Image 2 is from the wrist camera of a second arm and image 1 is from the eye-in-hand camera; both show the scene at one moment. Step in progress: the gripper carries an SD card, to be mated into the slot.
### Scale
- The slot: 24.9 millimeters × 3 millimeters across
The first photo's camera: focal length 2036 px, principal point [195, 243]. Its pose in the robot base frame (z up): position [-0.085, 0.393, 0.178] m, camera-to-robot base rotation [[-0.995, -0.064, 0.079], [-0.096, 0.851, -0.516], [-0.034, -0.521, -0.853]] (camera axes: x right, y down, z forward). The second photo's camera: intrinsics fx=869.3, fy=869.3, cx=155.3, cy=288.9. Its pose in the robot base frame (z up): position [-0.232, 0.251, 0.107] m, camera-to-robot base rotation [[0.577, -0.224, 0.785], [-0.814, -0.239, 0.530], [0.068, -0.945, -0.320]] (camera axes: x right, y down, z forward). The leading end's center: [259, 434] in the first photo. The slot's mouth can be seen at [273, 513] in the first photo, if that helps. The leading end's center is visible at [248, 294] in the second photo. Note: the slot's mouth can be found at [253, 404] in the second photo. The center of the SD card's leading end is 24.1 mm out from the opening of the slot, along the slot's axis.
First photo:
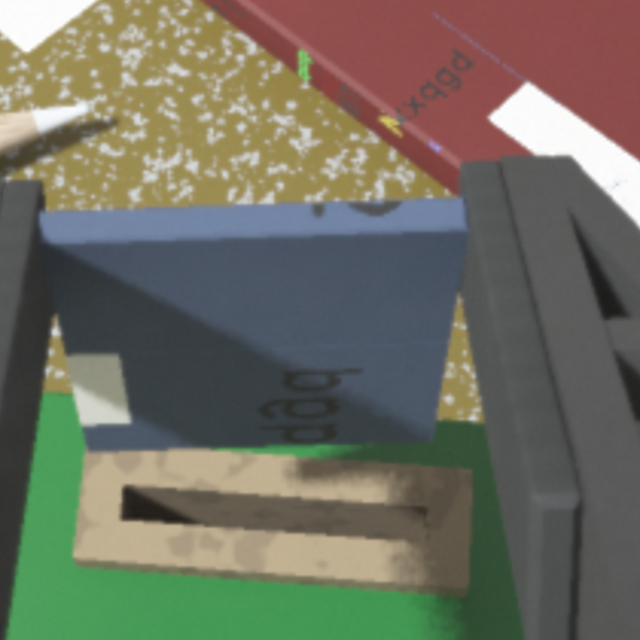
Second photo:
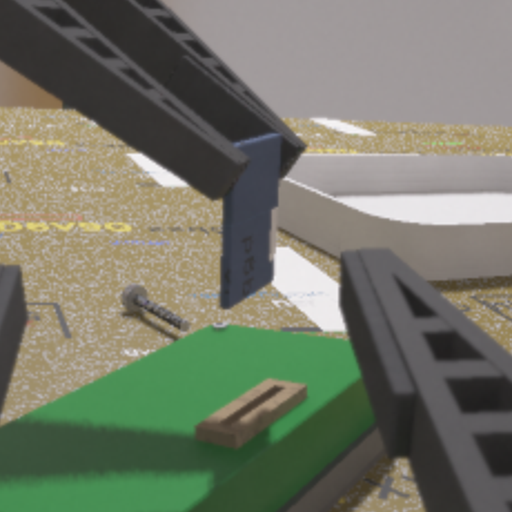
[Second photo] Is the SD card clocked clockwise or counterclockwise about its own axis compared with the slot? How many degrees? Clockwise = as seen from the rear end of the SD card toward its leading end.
Counterclockwise, 6 degrees
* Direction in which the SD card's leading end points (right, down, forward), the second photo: [-0.01, 0.96, 0.28]

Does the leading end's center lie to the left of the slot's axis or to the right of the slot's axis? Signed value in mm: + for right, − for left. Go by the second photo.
-0.3

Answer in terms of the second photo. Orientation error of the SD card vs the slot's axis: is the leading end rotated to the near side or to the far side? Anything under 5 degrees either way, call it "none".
none

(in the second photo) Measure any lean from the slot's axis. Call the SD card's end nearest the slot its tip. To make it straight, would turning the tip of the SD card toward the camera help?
Yes
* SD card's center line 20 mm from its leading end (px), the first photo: [255, 311]
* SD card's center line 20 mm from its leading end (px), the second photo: [252, 199]
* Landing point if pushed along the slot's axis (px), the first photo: [265, 522]
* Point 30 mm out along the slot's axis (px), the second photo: [248, 267]
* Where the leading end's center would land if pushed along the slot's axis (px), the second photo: [252, 402]

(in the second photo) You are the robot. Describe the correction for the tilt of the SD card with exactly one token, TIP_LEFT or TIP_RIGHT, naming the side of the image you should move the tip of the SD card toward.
TIP_RIGHT

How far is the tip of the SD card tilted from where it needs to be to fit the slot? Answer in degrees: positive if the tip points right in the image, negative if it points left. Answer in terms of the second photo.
-4°

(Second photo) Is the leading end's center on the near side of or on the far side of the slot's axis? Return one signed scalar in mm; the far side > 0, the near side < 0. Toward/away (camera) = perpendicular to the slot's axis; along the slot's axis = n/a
0.9

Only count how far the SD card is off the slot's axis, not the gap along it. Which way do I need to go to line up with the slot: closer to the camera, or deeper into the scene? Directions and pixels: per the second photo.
Closer to the camera.
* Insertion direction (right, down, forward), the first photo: [0.05, 0.38, 0.92]
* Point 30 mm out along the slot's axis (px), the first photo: [267, 398]
